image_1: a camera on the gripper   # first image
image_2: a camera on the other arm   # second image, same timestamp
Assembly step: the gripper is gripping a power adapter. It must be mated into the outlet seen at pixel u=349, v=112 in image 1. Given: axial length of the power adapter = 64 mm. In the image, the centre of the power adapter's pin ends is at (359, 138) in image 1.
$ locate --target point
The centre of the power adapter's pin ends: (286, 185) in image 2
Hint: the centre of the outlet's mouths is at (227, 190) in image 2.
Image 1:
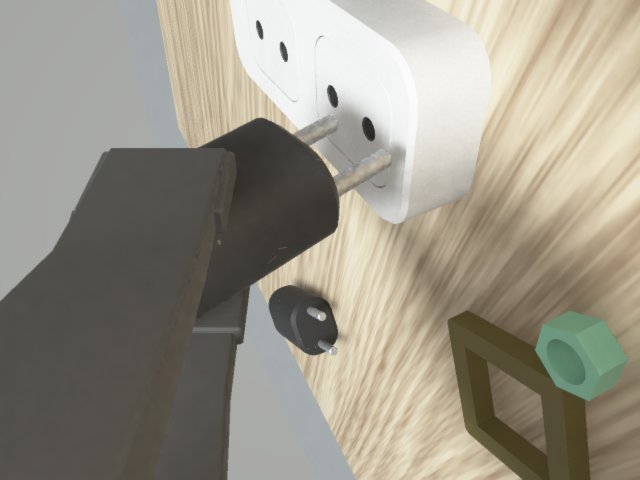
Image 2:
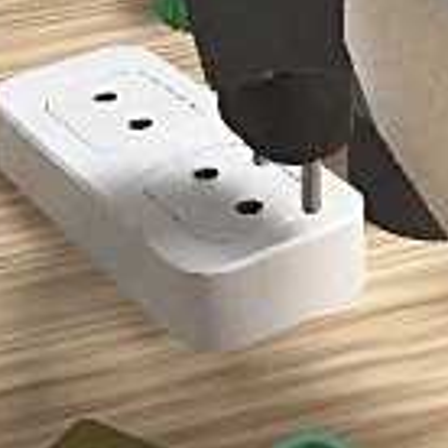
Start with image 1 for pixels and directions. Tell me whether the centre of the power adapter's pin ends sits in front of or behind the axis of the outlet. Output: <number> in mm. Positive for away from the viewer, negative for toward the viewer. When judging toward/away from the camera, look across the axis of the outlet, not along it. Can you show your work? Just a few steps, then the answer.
Image 1: tip at (359, 138), outlet at (349, 112)
Image 2: tip at (286, 185), outlet at (227, 190)
Let g be the gap along the axis, d the offset away from image 1's camera, and s the offset downward in image 1
s ≈ 6.9 mm
In image 1 it looks -0.3 mm out along the axis: 0.9 g + 0.43 d - 0.01 s = -0.3
In image 2 it looks 13.1 mm across the axis (right is positive): -0.92 d - 0.4 s = 13.1
Solving: g = 8.0 mm, d = -17.2 mm
Answer: -17.2
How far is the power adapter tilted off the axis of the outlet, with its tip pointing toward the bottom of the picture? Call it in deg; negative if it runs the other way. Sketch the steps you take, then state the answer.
Tip at (359, 138)
30 mm back along its center line: (252, 199)
If it were straight, that would be at (239, 178)
The difference has a component of 23.1 px toward the bottom of the picture
At about 4.69 px/mm, that's 23.1 / 4.69 = 4.9 mm
Its back end leans asin(4.9 / 30) = 9° that way, so its tip points toward the top of the picture
Answer: -9
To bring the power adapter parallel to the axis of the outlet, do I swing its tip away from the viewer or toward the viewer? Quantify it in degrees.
Toward, 6 deg
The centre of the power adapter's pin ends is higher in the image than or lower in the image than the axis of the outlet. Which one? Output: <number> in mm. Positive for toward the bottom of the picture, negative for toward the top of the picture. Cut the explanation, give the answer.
6.9
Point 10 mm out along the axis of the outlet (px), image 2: (224, 152)
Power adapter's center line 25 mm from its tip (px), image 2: (284, 96)
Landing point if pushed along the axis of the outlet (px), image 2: (287, 216)
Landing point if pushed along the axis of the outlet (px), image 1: (387, 129)
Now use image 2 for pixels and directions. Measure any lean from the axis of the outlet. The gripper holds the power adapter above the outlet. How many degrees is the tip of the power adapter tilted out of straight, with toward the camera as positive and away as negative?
-11°
